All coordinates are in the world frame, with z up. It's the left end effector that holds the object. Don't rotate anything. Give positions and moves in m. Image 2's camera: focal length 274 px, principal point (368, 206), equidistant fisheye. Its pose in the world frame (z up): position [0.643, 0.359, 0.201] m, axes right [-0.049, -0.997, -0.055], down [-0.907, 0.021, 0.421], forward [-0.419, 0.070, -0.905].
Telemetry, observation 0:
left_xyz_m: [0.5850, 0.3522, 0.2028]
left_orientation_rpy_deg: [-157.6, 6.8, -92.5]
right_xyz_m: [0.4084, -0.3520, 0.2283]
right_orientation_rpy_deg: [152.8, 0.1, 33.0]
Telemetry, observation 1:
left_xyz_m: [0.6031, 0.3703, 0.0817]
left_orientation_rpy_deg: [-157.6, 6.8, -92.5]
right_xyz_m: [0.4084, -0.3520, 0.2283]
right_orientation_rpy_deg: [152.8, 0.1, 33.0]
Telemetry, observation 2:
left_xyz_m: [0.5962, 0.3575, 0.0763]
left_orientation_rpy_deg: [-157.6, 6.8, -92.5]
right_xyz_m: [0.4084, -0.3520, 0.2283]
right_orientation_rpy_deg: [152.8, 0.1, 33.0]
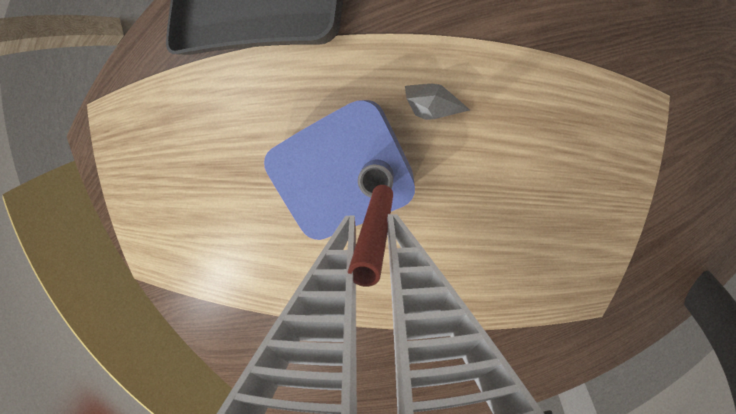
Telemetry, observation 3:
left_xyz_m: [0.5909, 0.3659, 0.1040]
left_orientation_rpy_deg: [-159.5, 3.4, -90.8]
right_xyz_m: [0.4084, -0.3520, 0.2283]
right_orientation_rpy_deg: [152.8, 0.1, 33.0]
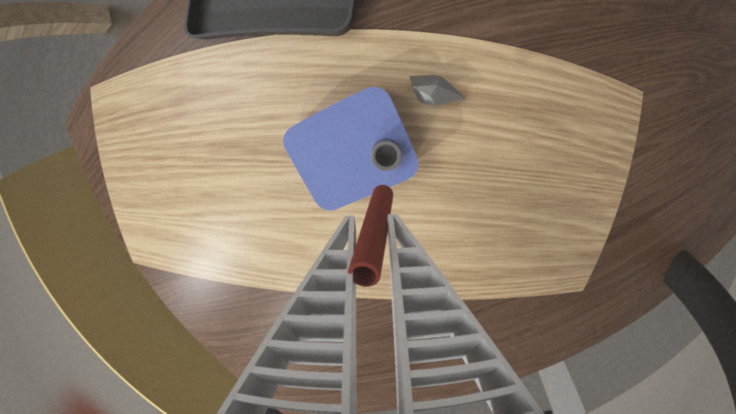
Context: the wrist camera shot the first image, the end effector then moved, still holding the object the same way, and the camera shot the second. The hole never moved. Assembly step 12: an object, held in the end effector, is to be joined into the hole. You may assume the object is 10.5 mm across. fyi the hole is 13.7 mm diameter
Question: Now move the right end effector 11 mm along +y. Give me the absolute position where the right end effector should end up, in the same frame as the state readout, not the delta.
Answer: [0.4084, -0.3410, 0.2283]
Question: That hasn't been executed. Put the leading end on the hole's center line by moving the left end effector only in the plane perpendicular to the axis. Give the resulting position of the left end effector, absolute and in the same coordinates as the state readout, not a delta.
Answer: [0.6010, 0.3636, 0.1040]
